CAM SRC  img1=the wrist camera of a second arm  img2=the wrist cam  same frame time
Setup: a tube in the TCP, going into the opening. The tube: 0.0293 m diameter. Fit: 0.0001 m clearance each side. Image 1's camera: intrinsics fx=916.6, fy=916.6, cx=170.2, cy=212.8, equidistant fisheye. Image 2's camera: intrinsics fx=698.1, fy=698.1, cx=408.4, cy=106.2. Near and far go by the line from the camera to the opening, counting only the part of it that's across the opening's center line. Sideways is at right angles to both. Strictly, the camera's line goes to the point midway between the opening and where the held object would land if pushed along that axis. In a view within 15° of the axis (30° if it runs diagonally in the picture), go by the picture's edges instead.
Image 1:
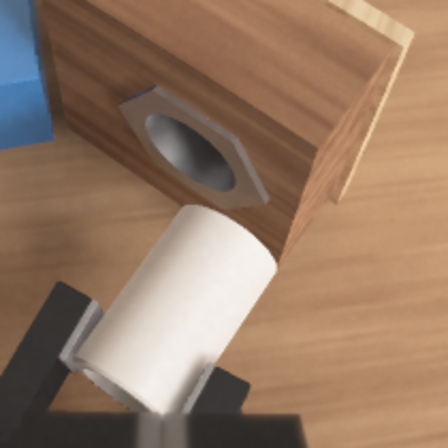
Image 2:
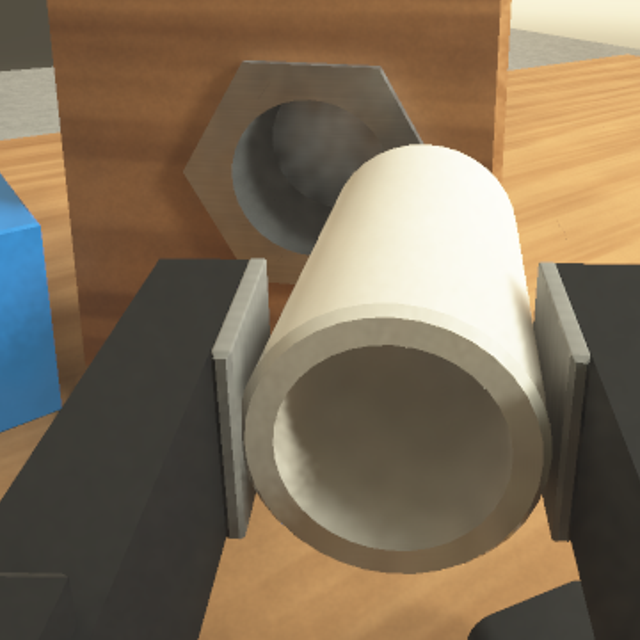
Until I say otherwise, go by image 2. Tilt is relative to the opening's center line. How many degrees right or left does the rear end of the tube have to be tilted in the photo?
2° left.

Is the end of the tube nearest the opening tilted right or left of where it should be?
left

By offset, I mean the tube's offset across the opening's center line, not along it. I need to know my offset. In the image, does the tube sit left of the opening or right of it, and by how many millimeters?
Right of it, 20.9 mm

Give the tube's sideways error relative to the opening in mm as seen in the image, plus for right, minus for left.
+20.9 mm

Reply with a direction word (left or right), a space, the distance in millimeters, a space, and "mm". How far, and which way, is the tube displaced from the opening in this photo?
right 20.9 mm
